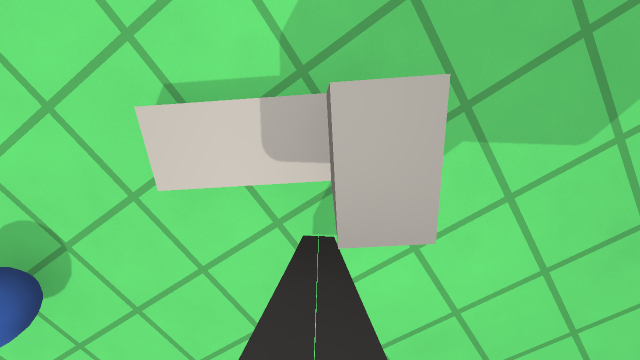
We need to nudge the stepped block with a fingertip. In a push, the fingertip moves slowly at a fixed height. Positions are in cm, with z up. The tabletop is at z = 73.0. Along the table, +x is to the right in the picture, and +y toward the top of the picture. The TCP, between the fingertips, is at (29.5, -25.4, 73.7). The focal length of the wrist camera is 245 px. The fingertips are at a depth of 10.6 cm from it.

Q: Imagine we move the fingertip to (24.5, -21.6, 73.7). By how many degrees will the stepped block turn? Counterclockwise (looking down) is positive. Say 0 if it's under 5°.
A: -16
